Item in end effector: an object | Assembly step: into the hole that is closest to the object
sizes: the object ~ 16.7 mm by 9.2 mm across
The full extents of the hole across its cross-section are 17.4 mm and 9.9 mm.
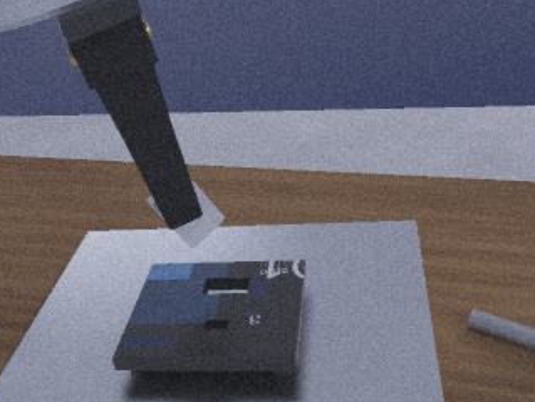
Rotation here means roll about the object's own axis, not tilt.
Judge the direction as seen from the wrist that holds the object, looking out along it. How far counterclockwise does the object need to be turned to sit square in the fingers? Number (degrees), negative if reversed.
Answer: -10

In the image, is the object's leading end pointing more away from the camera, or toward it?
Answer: Away
